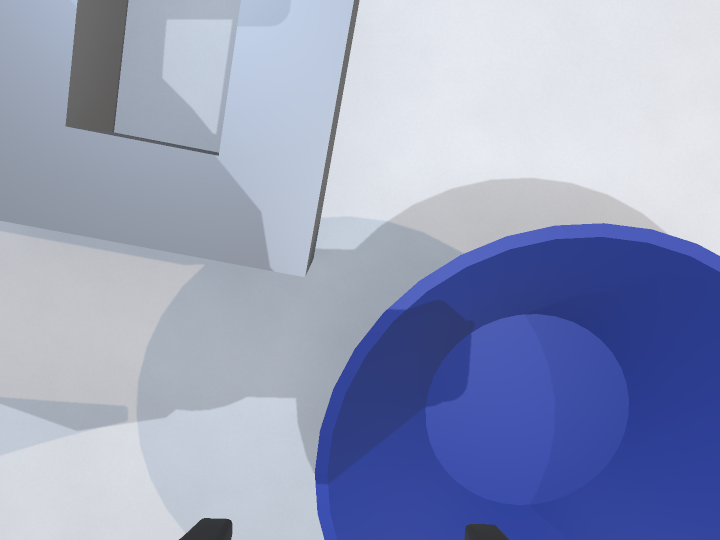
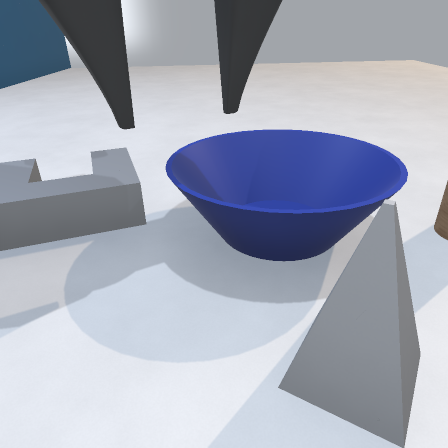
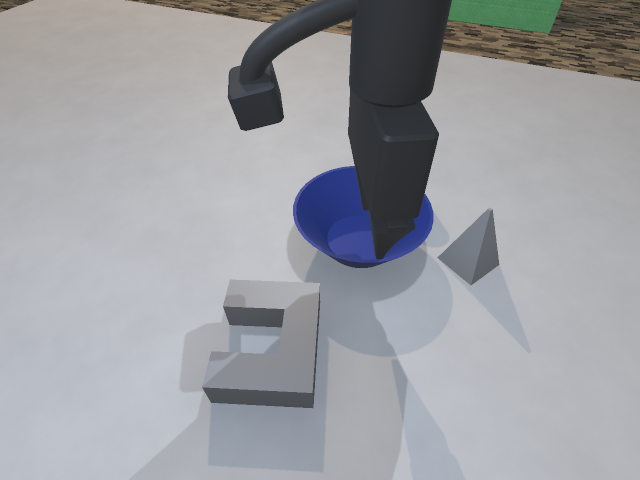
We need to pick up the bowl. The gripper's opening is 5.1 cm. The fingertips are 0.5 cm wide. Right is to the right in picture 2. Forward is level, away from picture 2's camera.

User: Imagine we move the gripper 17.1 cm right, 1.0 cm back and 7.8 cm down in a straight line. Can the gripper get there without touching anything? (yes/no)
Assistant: no
